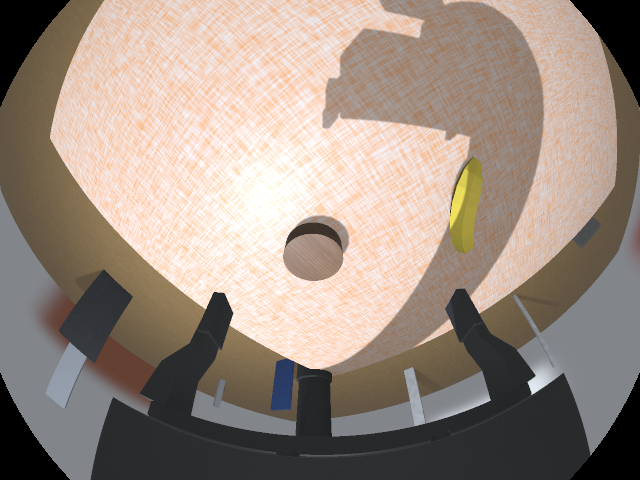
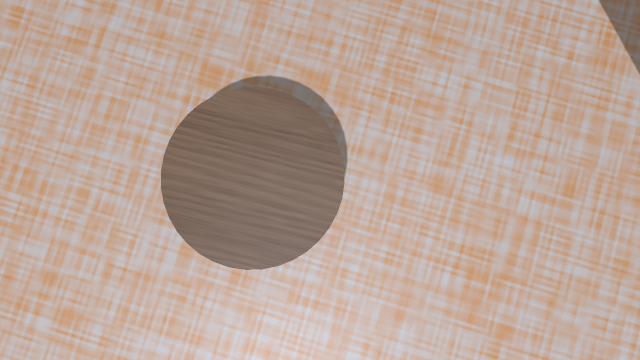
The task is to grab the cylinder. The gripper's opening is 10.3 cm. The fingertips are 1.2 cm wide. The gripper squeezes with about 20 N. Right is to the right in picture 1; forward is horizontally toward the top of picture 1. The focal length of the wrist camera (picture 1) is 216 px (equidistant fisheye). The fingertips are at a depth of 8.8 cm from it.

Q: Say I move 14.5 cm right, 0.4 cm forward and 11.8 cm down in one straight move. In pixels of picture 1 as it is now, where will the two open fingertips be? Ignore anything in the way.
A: (430, 197) and (501, 204)

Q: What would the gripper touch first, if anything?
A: Nothing
